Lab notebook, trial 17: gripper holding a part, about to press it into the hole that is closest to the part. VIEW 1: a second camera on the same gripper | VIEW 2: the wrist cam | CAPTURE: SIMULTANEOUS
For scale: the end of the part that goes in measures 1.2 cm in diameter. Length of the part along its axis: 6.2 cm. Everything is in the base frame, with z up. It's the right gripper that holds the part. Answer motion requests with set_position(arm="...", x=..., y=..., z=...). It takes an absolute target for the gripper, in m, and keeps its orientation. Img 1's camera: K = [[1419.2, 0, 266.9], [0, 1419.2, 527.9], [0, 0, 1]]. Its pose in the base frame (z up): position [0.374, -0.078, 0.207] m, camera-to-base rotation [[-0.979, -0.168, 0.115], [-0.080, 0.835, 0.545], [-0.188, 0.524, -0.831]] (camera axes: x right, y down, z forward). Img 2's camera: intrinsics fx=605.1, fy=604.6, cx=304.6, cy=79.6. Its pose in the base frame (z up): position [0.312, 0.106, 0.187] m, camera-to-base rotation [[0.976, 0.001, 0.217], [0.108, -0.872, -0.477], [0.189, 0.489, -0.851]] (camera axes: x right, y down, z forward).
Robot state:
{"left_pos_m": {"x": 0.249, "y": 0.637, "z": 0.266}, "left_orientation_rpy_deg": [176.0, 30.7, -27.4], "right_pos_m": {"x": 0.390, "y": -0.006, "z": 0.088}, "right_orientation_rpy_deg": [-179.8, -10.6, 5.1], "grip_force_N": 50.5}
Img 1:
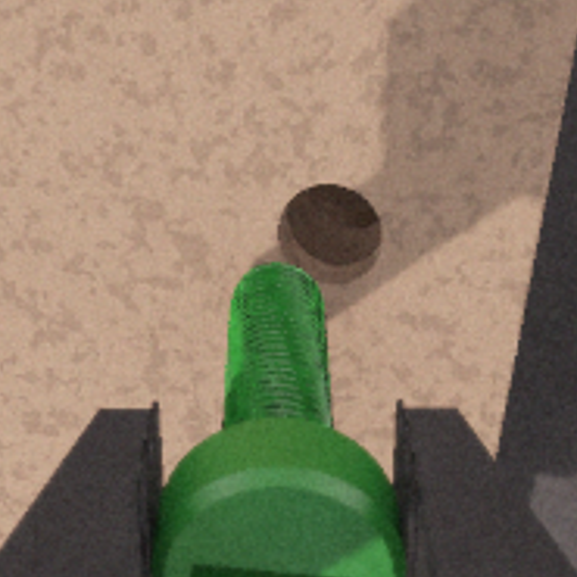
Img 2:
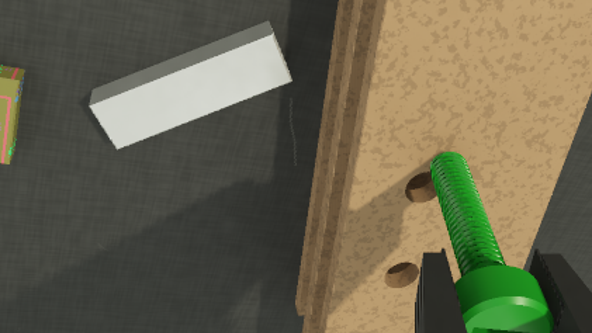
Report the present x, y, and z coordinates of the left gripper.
{"x": 0.249, "y": 0.637, "z": 0.266}
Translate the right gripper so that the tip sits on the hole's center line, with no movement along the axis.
set_position(arm="right", x=0.384, y=-0.016, z=0.088)
